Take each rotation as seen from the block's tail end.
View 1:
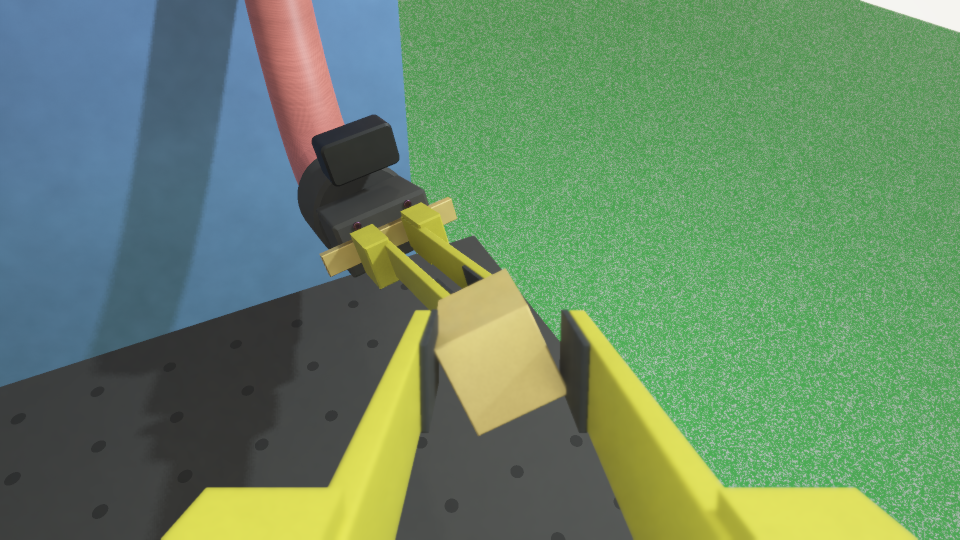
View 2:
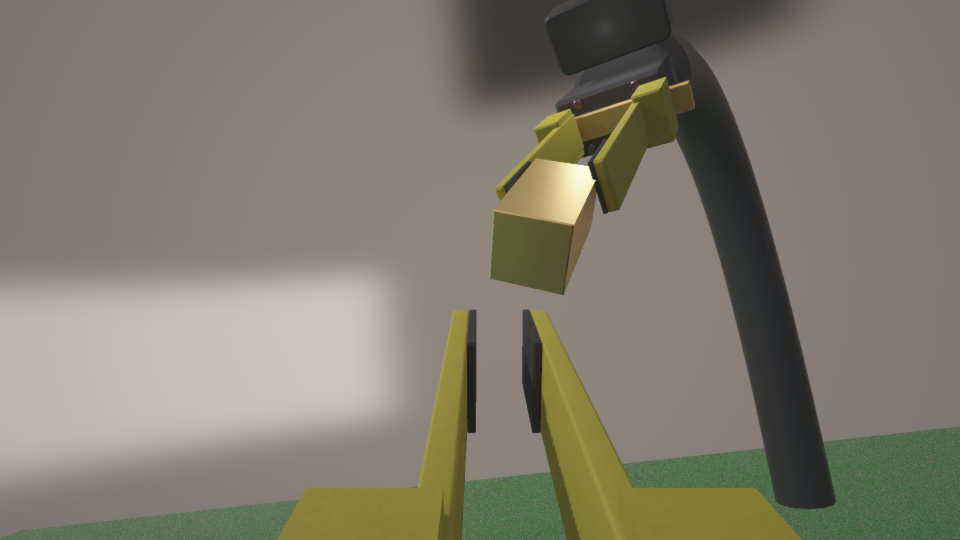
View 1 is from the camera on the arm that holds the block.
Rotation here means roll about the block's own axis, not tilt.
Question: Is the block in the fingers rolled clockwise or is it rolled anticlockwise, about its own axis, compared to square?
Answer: Anticlockwise
